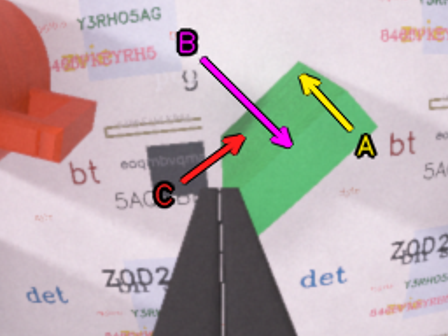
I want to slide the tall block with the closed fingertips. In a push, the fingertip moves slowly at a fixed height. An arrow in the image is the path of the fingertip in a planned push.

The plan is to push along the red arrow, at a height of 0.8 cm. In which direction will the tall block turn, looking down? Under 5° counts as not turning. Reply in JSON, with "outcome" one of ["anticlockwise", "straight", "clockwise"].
{"outcome": "straight"}
